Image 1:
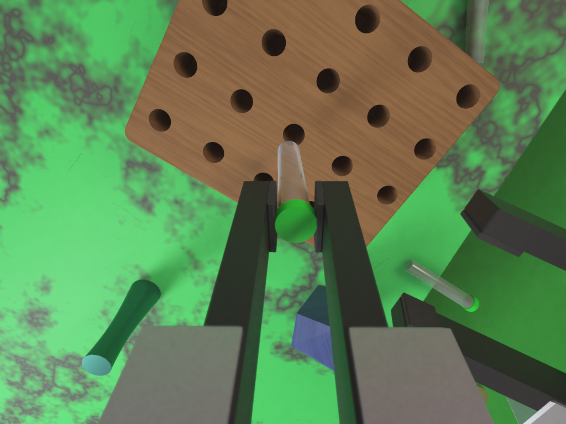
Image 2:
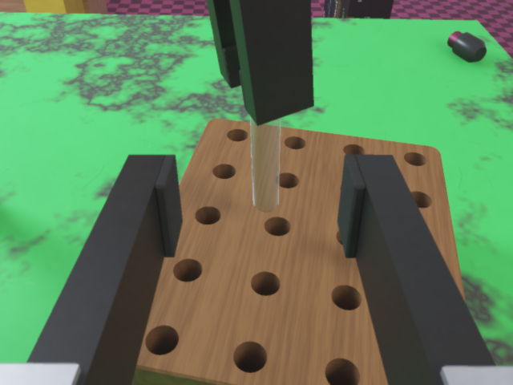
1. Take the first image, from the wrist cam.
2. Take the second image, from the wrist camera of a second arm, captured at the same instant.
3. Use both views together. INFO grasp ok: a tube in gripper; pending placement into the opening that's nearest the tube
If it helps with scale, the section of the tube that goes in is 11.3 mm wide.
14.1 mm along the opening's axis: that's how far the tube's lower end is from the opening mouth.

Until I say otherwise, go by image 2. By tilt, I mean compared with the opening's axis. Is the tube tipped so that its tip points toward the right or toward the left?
Its tip points toward the right.

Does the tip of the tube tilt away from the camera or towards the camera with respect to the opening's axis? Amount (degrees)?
5° away

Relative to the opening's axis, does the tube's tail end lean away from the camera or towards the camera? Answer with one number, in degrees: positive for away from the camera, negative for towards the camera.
-5
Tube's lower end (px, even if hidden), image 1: [288, 150]
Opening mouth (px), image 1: [293, 134]
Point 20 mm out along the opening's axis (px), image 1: [293, 142]
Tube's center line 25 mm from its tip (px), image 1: [290, 168]
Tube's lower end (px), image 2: [265, 203]
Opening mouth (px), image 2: [277, 226]
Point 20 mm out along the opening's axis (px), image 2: [280, 194]
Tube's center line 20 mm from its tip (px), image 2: [265, 171]
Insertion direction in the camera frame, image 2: [-0.03, 0.73, 0.68]
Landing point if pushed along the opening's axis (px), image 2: [264, 225]
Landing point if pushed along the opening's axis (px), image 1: [289, 144]

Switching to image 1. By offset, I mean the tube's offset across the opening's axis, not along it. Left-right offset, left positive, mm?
2.6 mm

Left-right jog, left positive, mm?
-2.6 mm
